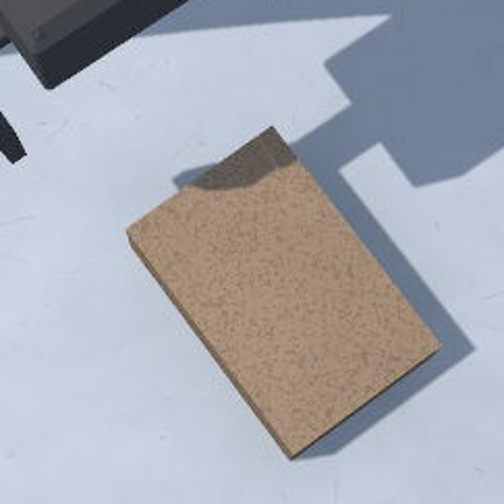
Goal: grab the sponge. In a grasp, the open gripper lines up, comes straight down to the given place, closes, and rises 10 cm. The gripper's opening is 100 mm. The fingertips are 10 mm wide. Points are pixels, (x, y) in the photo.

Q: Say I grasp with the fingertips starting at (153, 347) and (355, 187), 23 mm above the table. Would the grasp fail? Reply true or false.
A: false
